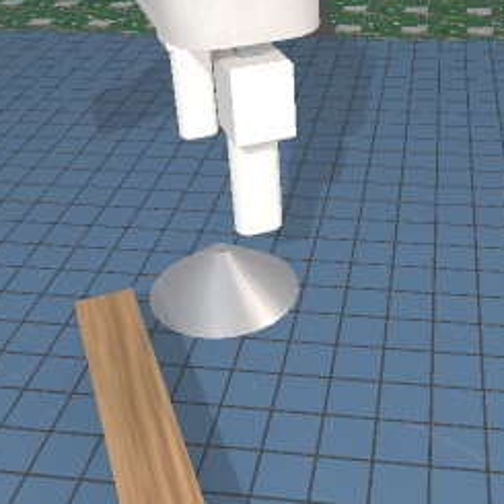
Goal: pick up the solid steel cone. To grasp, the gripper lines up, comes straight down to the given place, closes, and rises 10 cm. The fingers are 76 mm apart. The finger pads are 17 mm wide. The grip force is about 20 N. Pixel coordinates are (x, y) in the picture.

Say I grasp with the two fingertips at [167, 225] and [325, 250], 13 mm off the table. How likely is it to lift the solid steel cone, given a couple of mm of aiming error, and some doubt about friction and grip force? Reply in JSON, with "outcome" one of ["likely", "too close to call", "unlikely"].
{"outcome": "unlikely"}
